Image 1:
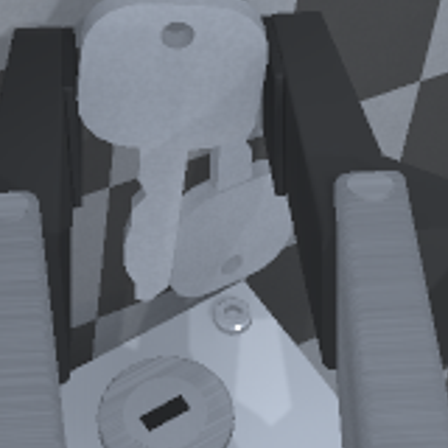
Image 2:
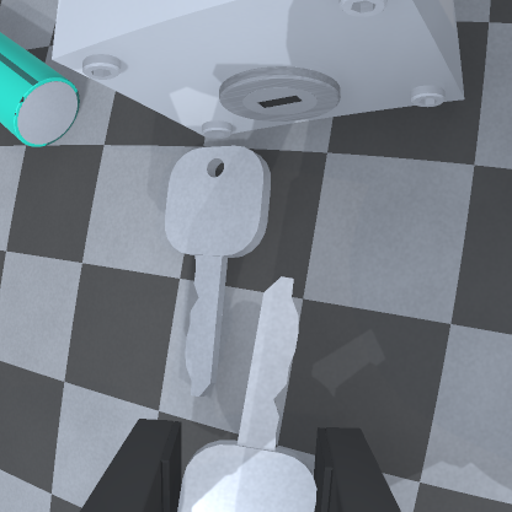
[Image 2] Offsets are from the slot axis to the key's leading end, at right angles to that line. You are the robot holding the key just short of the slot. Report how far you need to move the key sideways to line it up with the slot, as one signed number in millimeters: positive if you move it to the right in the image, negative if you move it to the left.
-0.9 mm
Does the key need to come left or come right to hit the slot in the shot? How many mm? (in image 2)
Left, 0.9 mm
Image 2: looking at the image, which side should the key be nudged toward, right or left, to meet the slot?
left
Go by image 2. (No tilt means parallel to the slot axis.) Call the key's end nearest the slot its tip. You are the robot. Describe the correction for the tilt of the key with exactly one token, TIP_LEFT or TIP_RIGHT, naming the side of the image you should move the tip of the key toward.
TIP_LEFT
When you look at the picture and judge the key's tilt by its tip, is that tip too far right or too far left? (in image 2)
The tip is too far right.
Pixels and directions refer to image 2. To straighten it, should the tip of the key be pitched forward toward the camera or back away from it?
The tip should be pitched back away from the camera.
